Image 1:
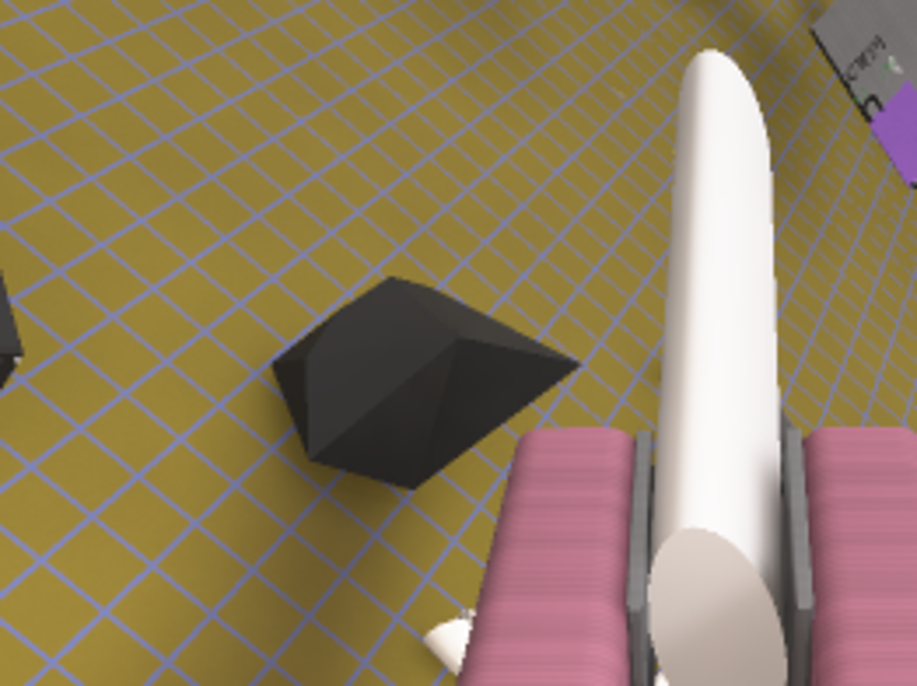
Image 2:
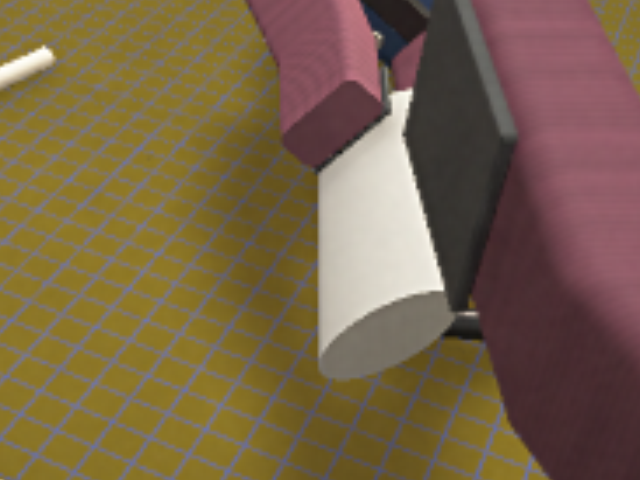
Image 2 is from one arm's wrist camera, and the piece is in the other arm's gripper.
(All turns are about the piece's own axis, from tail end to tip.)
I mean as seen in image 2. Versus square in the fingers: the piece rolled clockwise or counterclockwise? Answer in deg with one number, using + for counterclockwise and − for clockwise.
-8
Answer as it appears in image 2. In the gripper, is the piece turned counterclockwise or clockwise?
Clockwise
